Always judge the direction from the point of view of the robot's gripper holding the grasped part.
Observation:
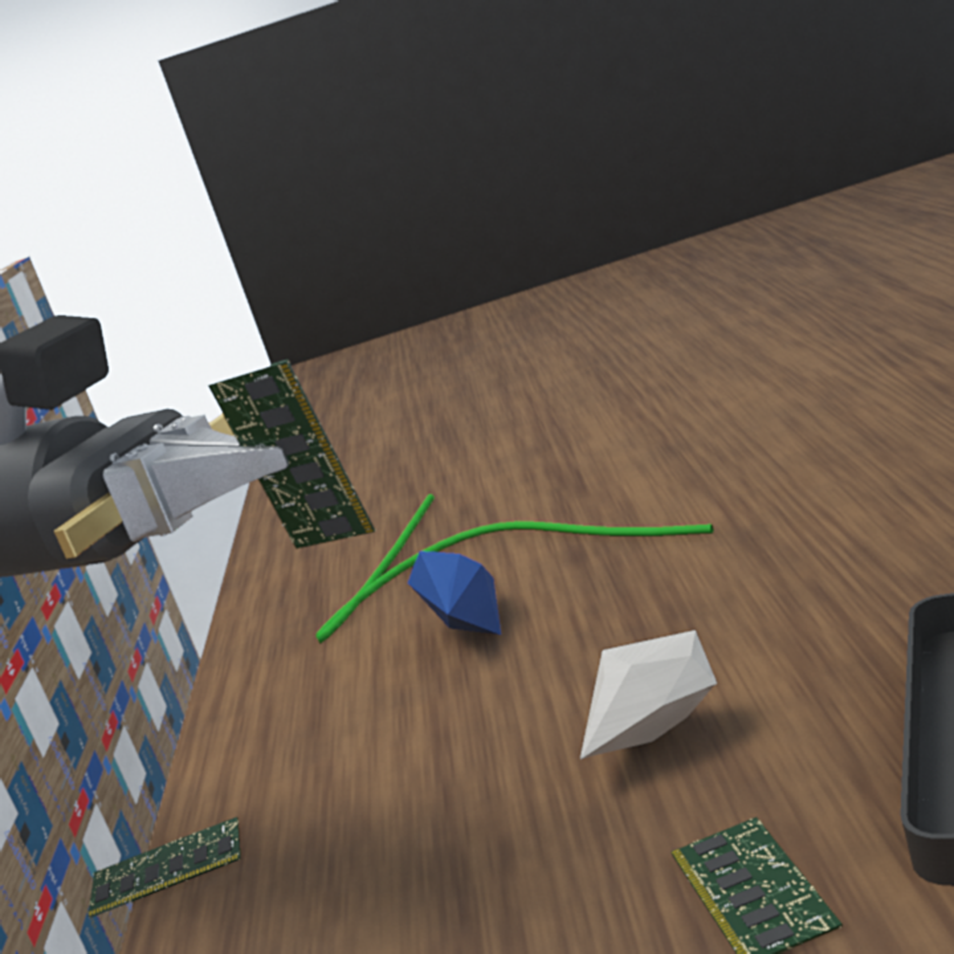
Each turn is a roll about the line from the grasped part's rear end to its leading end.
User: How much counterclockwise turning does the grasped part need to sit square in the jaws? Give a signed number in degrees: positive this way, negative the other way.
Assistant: 6
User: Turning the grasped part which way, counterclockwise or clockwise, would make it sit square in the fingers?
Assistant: counterclockwise
